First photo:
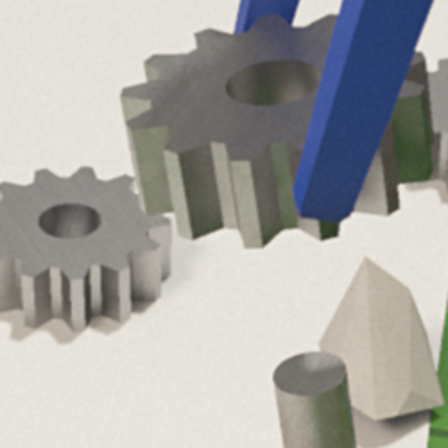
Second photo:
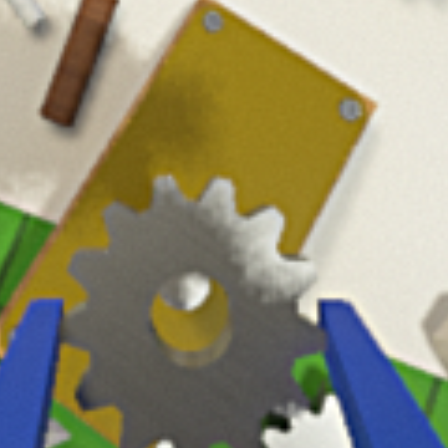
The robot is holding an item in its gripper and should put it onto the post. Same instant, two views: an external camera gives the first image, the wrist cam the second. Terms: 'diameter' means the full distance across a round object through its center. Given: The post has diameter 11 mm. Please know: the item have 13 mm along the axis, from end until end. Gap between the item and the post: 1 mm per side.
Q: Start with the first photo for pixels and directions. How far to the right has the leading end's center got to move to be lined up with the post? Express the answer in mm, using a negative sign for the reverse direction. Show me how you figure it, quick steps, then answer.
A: Leading end at (285, 166), post at (309, 373)
Gap along the axis ≈ 35.3 mm
Pushed straight on, it lands at (314, 372)
Its miss has a component of 5.3 px to the right
Scale that way ≈ 6.81 px/mm
Offset = 5.3 / 6.81 = 0.8 mm
=> -0.8
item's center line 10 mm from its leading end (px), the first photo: (276, 103)
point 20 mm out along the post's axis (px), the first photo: (293, 259)
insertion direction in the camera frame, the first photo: [0.08, 0.84, 0.54]
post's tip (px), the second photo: (182, 279)
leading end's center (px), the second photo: (188, 307)
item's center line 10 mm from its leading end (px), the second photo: (191, 316)
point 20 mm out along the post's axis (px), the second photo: (186, 291)
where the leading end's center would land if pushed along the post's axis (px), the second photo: (181, 283)
